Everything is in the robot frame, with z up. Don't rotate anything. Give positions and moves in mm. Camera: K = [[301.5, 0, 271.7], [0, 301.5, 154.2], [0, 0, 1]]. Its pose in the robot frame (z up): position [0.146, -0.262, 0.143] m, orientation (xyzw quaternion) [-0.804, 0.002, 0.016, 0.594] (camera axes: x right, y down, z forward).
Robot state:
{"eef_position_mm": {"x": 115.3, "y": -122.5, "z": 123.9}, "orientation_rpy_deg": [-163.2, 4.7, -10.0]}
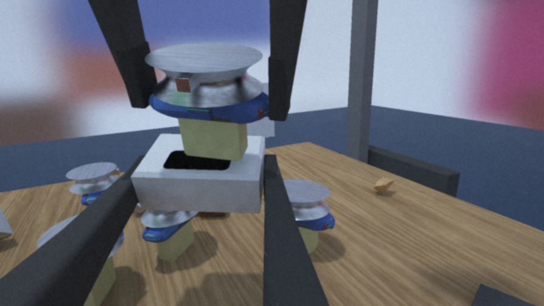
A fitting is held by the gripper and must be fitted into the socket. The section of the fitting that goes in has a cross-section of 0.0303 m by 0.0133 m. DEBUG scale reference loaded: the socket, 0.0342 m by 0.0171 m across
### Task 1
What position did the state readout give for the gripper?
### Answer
{"x": 115.3, "y": -122.5, "z": 123.9}
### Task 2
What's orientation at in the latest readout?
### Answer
[-163.2, 4.7, -10.0]
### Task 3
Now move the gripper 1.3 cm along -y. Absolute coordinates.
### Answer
{"x": 115.3, "y": -135.5, "z": 123.9}
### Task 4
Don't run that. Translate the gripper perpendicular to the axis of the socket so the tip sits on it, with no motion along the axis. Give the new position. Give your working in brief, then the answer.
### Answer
Now at {"x": 115.3, "y": -122.5, "z": 123.9}
Move by {"x": -10.1, "y": -0.2, "z": 0.2}
x: 115.3 - 10.1 = 105.2
y: -122.5 - 0.2 = -122.7
z: 123.9 + 0.2 = 124.1
Answer: {"x": 105.2, "y": -122.7, "z": 124.1}
